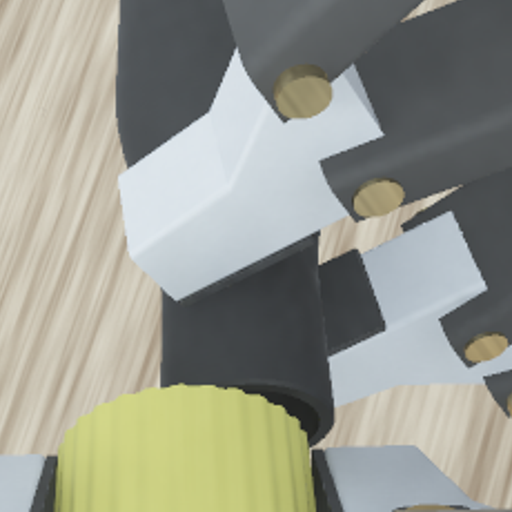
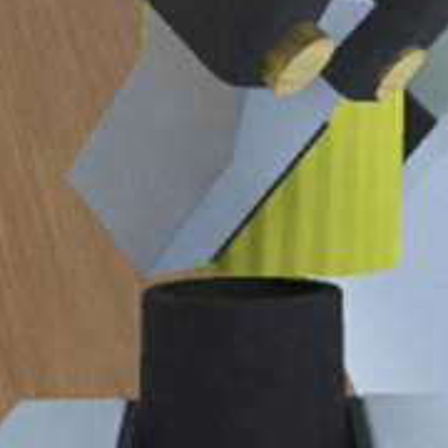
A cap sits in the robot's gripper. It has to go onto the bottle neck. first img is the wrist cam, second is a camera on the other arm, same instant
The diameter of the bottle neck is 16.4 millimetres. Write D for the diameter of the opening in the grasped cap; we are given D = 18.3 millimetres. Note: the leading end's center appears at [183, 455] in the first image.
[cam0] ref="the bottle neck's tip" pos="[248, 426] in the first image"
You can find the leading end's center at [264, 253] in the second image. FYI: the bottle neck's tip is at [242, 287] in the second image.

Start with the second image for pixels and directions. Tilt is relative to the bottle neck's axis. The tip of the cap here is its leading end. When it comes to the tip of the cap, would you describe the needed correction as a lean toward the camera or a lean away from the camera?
Toward
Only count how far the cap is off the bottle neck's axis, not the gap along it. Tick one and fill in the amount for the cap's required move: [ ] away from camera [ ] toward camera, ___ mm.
Toward camera, 6 mm
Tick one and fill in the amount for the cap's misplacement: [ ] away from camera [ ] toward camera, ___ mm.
Away from camera, 6 mm
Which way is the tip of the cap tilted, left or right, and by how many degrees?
Left, 3 degrees
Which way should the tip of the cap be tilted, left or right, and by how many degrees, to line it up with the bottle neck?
Right, 3 degrees
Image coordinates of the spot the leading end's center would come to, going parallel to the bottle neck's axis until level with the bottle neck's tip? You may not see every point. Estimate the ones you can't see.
[264, 278]
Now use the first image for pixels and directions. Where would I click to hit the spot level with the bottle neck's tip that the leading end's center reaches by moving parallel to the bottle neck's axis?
[183, 433]
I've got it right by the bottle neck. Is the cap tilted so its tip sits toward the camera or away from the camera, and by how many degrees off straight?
Tip away from the camera, 4°
